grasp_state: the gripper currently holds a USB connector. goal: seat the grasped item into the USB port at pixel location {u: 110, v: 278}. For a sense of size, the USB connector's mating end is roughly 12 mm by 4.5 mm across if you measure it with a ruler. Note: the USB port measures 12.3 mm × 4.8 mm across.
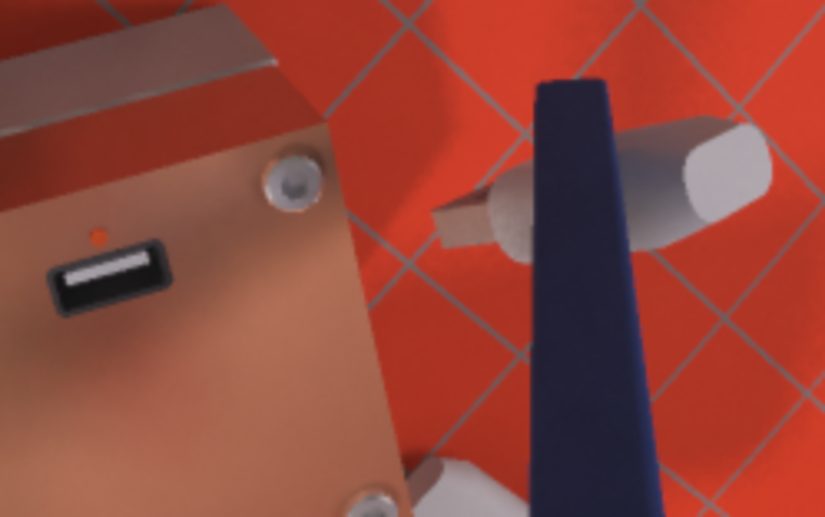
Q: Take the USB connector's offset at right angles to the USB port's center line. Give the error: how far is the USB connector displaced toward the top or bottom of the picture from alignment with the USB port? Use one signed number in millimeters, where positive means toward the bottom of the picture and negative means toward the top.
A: -6.7 mm

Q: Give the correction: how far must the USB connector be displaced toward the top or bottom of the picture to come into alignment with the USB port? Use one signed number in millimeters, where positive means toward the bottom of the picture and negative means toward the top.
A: +6.7 mm

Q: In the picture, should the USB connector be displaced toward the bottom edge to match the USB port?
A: Yes

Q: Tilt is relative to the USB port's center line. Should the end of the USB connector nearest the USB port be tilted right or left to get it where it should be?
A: right

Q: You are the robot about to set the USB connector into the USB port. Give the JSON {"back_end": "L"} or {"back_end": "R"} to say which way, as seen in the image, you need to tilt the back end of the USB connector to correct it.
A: {"back_end": "L"}

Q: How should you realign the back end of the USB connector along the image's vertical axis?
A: Tilt it down

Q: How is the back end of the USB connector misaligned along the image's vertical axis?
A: Tilted up

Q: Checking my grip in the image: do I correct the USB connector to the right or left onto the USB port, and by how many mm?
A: Left, 39.2 mm

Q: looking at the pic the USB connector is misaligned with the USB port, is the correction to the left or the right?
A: to the left
